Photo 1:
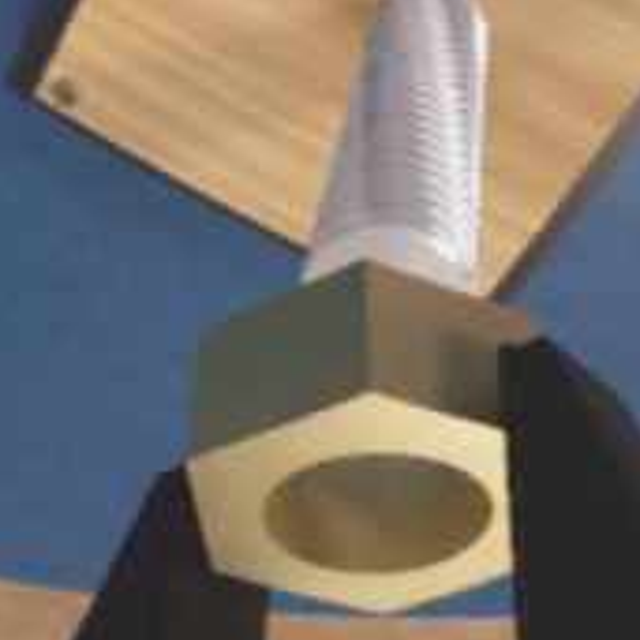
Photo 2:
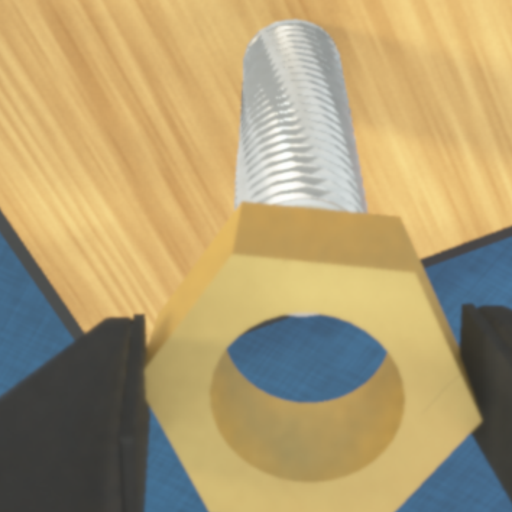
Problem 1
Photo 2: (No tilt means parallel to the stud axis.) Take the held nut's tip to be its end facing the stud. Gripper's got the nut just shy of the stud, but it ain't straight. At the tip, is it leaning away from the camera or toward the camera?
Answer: Away
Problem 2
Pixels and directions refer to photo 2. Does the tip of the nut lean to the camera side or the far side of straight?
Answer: It leans to the far side, by 10°.
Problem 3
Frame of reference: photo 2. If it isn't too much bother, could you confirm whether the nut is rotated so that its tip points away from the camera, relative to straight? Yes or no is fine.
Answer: Yes
